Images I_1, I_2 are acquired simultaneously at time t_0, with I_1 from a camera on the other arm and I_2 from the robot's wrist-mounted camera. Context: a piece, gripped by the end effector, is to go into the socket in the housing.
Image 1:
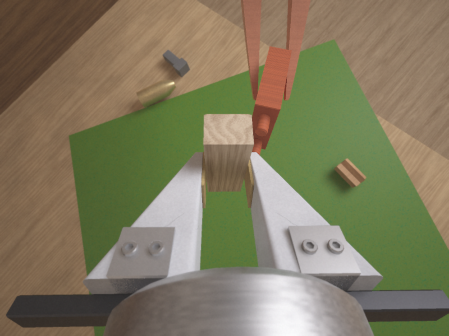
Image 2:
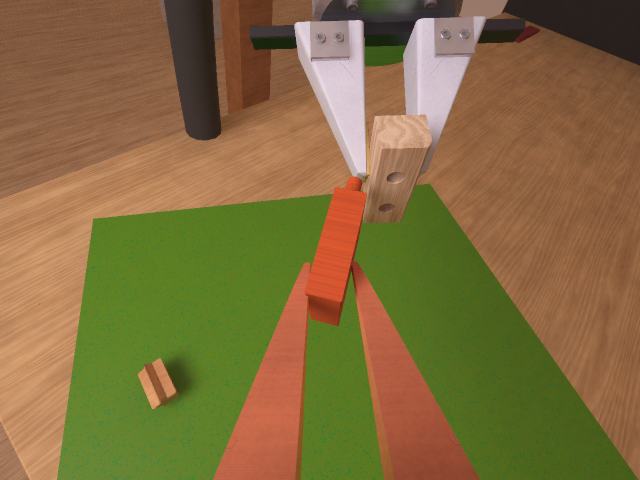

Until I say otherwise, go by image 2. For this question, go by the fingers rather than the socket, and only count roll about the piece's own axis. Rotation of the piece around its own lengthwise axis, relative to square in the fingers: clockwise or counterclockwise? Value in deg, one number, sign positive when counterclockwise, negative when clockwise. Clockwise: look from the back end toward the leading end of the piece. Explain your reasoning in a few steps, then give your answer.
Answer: Across its leading end, its midline runs from [346, 194] to [360, 197]
Square in the fingers, that would run from [346, 194] to [360, 197]
So it's rolled about 0°
Answer: 0
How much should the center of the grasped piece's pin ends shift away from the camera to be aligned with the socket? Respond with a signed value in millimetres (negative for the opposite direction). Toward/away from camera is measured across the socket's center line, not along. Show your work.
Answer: Image 2: leading end at [353, 196], socket at [390, 194]
Image 1: leading end at [257, 145], socket at [225, 147]
Let g be the gap along the axis, d the offset away from image 2's camera, and s the offset to the right in image 2
s ≈ -17.0 mm
In image 2 it looks -1.8 mm out along the axis: 0.82 g + 0.56 d + 0.04 s = -1.8
In image 1 it looks 0.8 mm out along the axis: 0.87 g - 0.48 d + 0.11 s = 0.8
Solving: g = 1.1 mm, d = -3.6 mm
Answer: 3.6
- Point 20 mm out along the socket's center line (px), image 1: [224, 117]
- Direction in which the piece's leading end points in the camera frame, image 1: [-0.25, 0.87, -0.43]
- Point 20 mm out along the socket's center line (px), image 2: [396, 232]
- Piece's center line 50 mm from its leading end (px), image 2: [326, 299]
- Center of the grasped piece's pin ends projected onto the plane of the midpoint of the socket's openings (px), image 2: [353, 194]
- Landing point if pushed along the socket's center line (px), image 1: [257, 146]
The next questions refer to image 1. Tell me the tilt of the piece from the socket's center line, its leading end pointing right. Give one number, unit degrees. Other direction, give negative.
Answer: -15
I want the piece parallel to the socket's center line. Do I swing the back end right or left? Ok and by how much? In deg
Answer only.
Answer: Left, 15°
